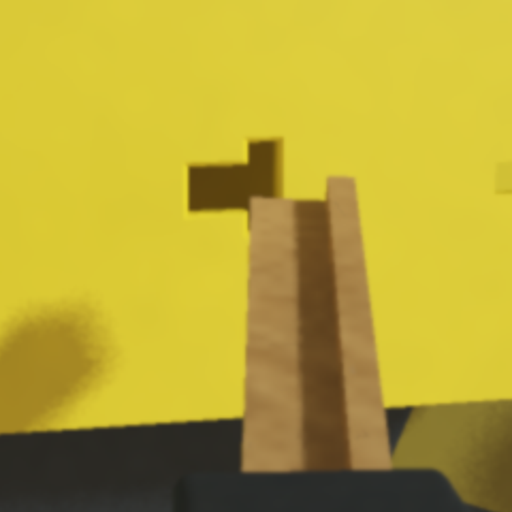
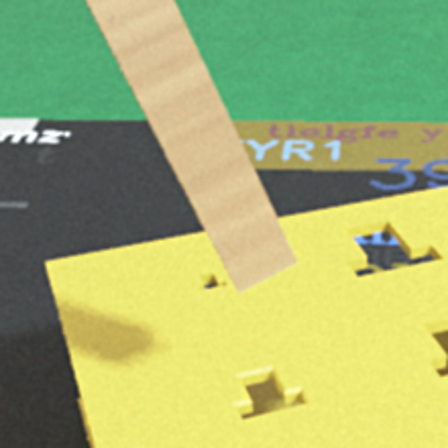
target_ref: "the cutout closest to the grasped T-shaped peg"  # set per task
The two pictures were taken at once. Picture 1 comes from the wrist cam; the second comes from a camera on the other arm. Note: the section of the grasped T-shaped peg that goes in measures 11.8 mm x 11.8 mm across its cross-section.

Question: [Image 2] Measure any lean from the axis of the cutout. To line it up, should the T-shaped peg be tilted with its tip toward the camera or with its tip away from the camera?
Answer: Tilt it 10° with its tip away from the camera.
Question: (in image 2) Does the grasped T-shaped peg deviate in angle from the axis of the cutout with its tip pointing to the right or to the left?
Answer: right
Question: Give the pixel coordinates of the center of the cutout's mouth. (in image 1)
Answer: (234, 189)
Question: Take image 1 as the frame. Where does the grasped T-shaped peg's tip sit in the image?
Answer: (300, 219)
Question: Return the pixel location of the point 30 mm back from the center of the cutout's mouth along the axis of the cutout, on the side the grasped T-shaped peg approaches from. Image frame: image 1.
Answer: (292, 230)
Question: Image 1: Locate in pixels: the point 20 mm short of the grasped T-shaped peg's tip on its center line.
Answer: (303, 310)
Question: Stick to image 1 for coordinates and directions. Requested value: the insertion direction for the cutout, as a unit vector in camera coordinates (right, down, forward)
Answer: [-0.15, -0.23, 0.96]
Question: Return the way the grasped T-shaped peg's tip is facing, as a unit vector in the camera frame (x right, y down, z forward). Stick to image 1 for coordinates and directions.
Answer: [0.10, -0.52, 0.85]
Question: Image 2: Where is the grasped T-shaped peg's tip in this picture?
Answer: (261, 268)
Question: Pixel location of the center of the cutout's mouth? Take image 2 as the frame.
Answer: (264, 390)
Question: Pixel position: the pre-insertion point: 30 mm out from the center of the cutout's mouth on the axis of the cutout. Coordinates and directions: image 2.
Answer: (253, 260)
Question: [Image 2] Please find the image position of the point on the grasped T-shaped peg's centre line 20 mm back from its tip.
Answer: (211, 169)
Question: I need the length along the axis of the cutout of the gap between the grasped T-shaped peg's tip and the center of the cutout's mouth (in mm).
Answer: 29
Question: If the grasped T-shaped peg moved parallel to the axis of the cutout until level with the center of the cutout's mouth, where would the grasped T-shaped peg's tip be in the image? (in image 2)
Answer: (271, 393)
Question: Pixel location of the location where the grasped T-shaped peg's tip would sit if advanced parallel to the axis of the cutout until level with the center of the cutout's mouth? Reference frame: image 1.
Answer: (242, 182)
